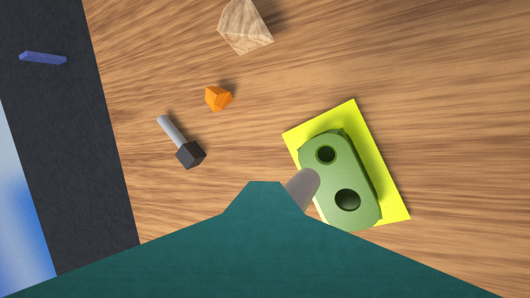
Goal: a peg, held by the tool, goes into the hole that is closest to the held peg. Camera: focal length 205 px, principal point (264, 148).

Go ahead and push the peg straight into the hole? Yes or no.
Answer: Yes. It's lined up and straight, so guide it straight in.
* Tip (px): (307, 180)
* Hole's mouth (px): (325, 154)
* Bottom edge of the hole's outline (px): (325, 163)
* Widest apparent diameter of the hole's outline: 18 px
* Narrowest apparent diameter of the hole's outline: 17 px
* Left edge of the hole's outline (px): (316, 153)
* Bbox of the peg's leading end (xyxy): [295, 167, 320, 192]
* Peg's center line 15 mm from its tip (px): (300, 189)
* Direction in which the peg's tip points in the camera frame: [0.43, -0.19, 0.88]

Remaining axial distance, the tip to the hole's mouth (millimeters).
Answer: Hard to tell at this size: about 62 to 81 mm. A closer look would settle it.
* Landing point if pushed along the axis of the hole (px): (325, 154)
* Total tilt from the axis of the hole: 0°
